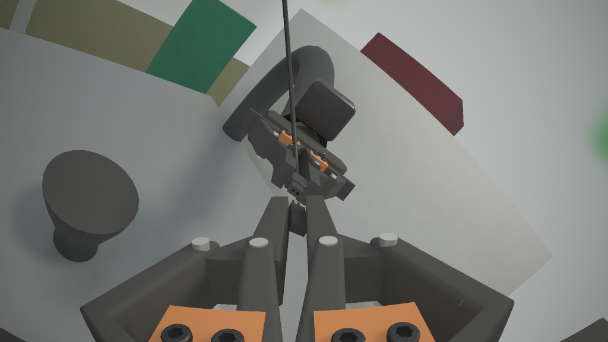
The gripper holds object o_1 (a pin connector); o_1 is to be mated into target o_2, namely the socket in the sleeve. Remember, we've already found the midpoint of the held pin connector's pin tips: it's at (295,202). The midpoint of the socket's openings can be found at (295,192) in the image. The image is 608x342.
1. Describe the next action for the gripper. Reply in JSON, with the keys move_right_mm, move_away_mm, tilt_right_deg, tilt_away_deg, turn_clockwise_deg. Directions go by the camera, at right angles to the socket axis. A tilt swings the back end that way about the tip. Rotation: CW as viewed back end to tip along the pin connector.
{"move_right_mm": -0.5, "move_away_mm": 0.8, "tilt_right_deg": -2, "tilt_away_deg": 1, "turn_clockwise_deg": 11}

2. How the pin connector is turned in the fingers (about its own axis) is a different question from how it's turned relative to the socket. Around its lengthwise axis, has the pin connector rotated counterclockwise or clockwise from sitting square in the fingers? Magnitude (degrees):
Hard to tell from this view: probably between 42° clockwise and 8° clockwise. I'd look again from closer, or from another side.

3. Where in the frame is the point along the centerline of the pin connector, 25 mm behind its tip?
(297,225)

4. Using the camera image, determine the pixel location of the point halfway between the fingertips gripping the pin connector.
(297,212)

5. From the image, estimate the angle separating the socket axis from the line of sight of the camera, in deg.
17°

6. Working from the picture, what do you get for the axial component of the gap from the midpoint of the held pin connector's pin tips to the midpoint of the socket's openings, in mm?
16.7 mm

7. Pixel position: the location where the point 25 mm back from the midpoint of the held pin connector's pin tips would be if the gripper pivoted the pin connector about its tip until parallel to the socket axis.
(294,225)

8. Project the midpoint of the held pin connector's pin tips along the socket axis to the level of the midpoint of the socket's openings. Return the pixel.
(296,190)
